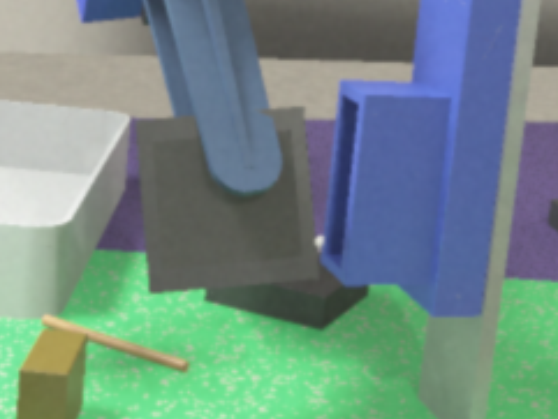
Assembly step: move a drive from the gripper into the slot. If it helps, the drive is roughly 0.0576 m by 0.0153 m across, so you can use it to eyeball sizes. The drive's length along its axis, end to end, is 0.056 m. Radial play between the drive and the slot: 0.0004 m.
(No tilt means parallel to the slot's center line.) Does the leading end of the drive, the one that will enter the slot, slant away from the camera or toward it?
toward

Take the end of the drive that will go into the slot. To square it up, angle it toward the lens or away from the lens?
Away from the lens

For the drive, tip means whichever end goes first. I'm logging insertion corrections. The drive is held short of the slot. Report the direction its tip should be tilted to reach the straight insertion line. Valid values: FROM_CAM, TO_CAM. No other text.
FROM_CAM

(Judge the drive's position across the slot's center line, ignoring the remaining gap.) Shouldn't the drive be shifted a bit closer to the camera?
No

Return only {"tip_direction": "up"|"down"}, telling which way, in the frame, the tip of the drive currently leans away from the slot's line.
{"tip_direction": "up"}

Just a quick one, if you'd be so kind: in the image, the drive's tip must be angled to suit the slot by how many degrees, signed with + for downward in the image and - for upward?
+6°

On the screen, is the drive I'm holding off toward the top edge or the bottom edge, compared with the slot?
bottom

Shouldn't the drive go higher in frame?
Yes
